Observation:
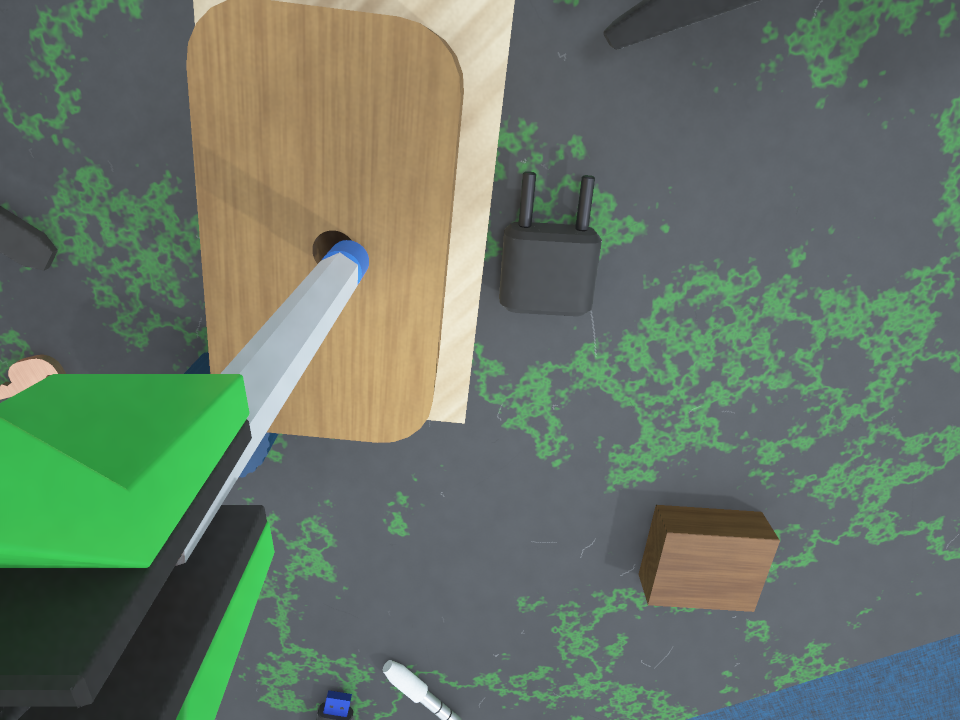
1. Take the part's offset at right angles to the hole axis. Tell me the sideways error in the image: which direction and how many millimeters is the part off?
Right, 3.0 mm

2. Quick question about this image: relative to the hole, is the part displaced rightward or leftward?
It's displaced rightward.

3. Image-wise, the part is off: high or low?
Low

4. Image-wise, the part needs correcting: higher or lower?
Higher
